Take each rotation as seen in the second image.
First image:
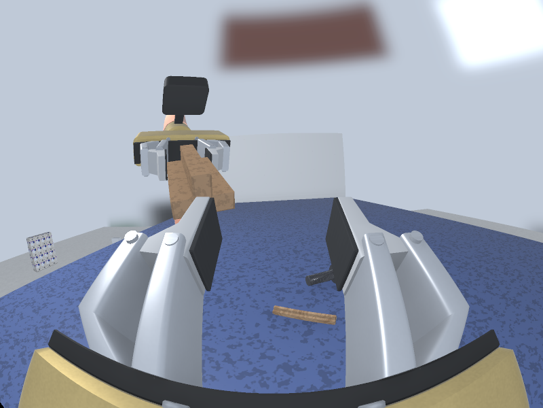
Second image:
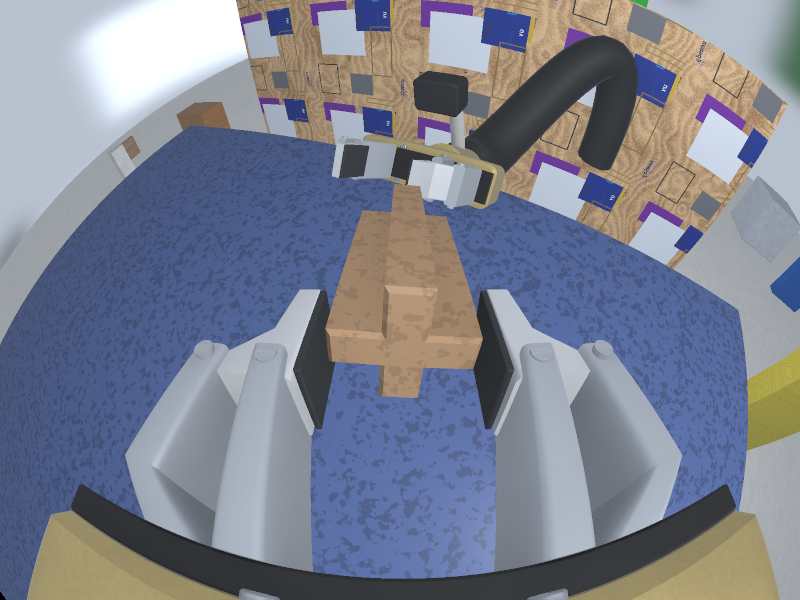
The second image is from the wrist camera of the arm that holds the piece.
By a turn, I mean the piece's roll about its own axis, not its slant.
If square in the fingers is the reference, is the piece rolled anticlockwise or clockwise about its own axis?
Clockwise
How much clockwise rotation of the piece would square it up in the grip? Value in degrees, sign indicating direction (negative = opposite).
-4.8
